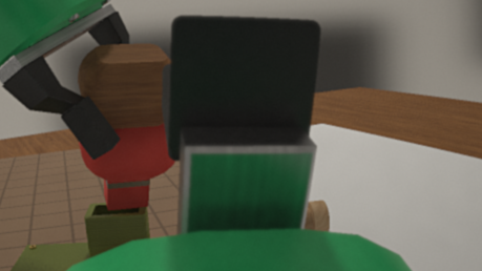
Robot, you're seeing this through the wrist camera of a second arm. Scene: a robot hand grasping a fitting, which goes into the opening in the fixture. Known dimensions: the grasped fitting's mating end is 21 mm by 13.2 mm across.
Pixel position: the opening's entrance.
(116, 208)
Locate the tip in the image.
(125, 201)
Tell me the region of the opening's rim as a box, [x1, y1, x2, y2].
[91, 202, 140, 215]
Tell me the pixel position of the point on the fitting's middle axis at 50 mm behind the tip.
(128, 114)
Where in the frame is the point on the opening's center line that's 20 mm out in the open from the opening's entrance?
(112, 171)
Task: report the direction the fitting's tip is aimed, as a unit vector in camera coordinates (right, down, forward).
[-0.03, 0.87, 0.49]
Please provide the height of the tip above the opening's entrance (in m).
0.0028 m
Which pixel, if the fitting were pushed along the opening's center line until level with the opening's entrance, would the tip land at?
(126, 206)
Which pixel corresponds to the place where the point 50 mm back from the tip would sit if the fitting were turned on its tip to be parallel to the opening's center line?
(115, 105)
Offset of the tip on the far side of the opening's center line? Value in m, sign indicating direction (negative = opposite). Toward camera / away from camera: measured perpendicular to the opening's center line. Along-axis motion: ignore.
0.0023
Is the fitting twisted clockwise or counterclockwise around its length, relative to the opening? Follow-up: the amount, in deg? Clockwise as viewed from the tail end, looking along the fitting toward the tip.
Counterclockwise, 15 degrees
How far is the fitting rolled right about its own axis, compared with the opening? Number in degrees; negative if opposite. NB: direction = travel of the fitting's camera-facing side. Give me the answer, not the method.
15
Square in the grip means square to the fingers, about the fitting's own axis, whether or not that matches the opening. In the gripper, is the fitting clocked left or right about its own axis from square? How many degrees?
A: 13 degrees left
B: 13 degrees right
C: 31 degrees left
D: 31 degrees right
D
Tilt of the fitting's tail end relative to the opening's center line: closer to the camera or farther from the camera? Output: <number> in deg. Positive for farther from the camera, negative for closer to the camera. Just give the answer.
-18
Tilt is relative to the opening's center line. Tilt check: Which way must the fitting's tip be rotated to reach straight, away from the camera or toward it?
The tip must be rotated 18° toward the camera.
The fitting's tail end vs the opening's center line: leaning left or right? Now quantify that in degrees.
Right, 6 degrees
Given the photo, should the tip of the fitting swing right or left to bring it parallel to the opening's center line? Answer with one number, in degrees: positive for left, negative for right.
-6
